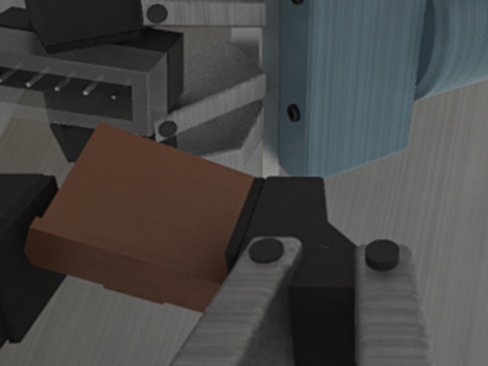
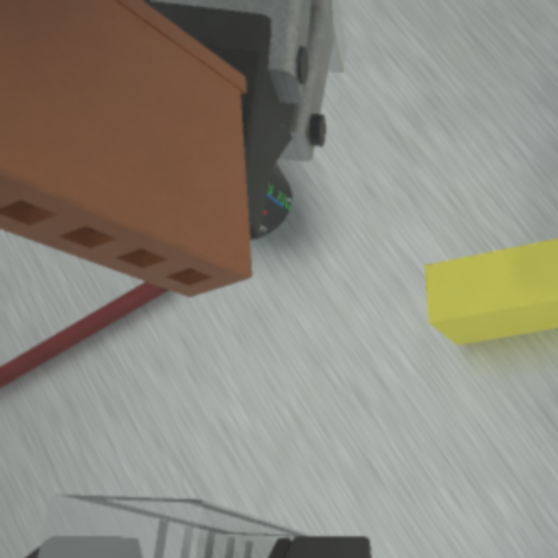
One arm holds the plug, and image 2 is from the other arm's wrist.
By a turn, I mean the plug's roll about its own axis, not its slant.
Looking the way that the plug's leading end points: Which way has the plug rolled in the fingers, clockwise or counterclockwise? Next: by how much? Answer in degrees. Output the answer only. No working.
Clockwise, 27.4°

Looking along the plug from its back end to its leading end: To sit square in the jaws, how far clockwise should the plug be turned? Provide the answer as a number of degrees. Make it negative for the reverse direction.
-27.4

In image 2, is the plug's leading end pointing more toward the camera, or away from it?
Toward
